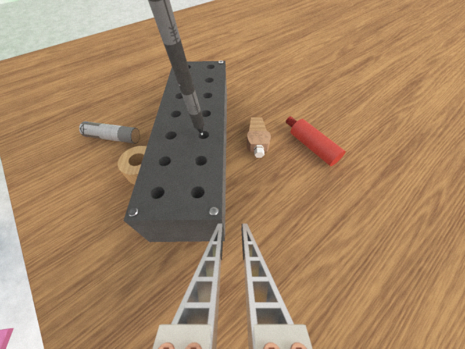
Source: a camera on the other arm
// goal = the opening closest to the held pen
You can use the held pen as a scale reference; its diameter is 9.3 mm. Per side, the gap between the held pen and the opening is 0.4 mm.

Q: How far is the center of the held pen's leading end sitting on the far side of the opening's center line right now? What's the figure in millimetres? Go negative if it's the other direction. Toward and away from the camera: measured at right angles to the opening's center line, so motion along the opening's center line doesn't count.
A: 0.6
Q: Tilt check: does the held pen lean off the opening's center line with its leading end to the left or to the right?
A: right
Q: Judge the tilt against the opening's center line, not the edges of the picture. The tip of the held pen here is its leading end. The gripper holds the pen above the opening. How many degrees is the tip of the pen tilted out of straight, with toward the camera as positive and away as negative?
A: -8°
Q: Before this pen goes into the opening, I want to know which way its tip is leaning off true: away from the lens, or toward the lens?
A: Away from the lens
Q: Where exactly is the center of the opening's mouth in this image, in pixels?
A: [203, 134]
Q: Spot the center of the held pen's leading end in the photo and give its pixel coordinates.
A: [202, 134]
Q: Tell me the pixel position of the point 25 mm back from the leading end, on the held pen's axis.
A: [195, 114]
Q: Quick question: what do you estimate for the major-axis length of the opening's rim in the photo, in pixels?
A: 11
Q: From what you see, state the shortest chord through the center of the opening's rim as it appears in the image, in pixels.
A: 8
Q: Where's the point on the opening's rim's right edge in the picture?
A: [209, 134]
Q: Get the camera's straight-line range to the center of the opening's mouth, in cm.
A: 18.3 cm
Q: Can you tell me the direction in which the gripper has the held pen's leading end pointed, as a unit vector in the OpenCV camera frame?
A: [0.06, 0.44, 0.90]
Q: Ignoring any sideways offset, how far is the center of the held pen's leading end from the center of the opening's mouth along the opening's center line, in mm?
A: 0.2 mm
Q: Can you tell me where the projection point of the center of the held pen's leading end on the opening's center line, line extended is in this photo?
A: [203, 134]
